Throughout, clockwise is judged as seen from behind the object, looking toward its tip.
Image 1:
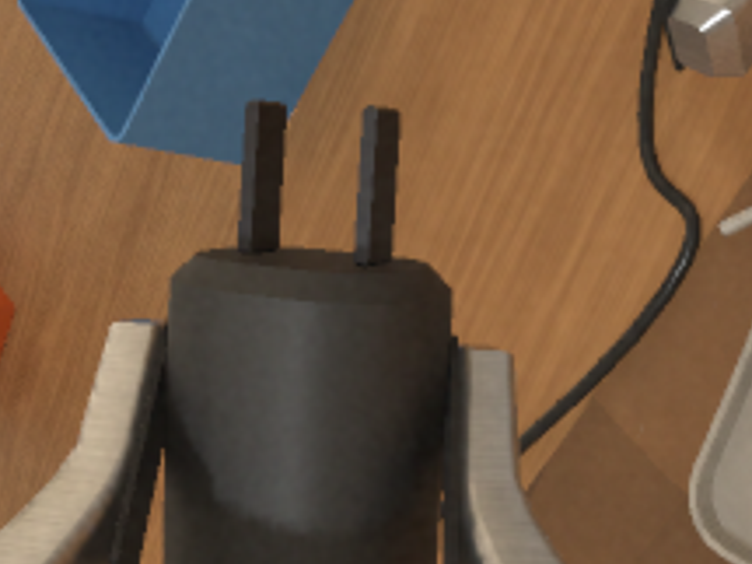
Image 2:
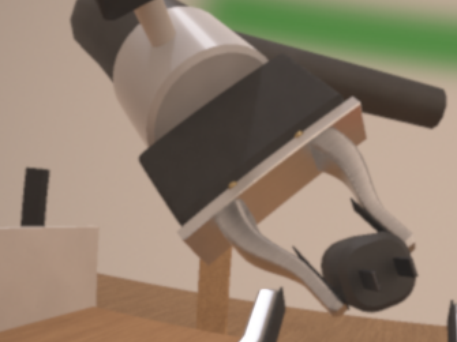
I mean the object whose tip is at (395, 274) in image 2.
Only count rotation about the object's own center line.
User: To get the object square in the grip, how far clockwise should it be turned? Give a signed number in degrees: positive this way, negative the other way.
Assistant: 22
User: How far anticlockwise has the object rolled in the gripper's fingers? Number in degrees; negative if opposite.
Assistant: 22
